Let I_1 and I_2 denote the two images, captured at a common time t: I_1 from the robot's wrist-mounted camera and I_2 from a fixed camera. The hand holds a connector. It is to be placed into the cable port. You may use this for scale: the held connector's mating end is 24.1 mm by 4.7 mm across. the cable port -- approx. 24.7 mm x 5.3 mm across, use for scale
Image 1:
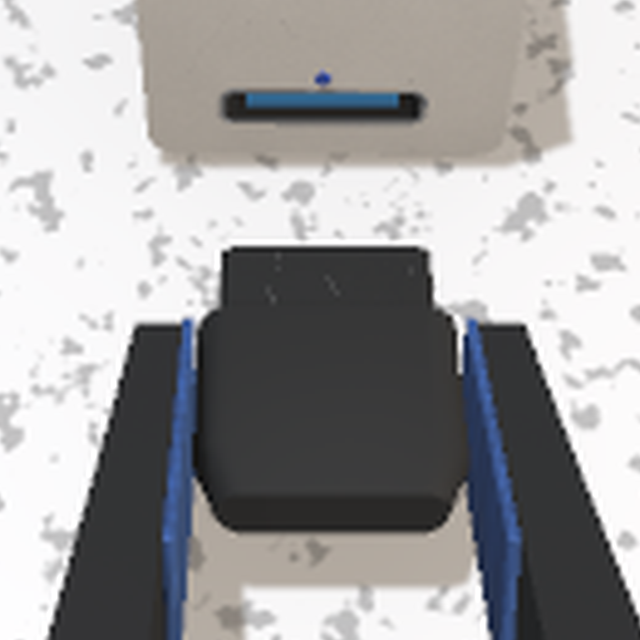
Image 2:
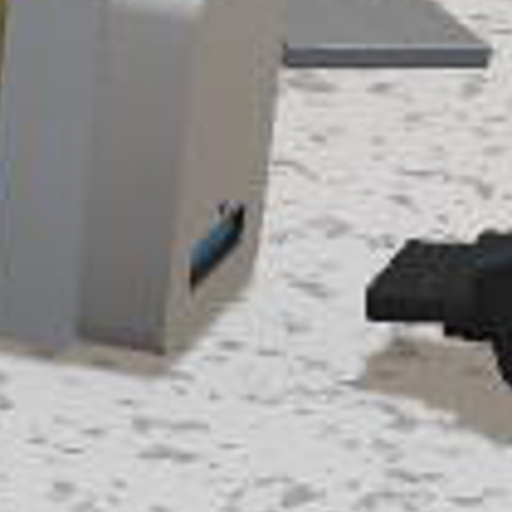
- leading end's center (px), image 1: (325, 259)
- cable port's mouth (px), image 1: (322, 107)
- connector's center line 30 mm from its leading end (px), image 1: (331, 473)
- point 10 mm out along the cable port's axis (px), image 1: (323, 169)
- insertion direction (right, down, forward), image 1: [0.01, -0.76, 0.65]
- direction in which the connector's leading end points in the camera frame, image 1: [0.00, -0.66, 0.75]
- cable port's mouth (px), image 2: (217, 246)
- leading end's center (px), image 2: (387, 279)
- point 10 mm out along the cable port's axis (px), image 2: (290, 260)
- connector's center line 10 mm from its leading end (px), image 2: (461, 283)
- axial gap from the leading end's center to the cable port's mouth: 23 mm
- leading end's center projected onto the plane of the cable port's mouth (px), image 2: (217, 247)
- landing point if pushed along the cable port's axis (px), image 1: (323, 107)
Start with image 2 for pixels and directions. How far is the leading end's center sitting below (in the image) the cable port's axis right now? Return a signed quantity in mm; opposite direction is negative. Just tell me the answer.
0
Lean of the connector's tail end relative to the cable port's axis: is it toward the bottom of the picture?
no
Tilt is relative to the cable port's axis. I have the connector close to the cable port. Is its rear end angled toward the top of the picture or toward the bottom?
Top
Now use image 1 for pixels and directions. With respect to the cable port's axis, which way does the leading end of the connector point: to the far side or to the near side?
far side
